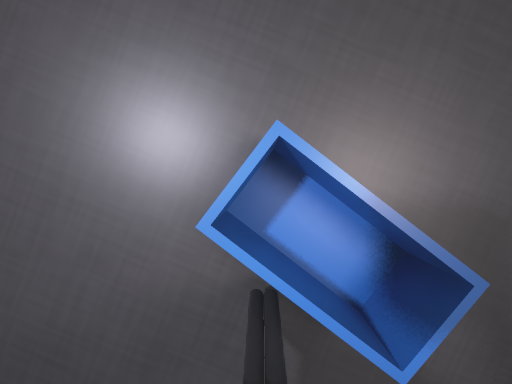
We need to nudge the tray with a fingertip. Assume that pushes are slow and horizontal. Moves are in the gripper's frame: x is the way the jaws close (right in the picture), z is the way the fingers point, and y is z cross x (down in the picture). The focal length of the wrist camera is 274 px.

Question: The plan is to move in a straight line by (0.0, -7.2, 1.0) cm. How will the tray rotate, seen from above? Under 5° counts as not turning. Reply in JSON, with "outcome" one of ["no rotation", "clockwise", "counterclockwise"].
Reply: {"outcome": "clockwise"}

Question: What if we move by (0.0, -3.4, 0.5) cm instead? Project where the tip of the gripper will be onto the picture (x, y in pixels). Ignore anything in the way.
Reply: (262, 238)

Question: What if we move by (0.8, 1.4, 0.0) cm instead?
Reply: (280, 332)
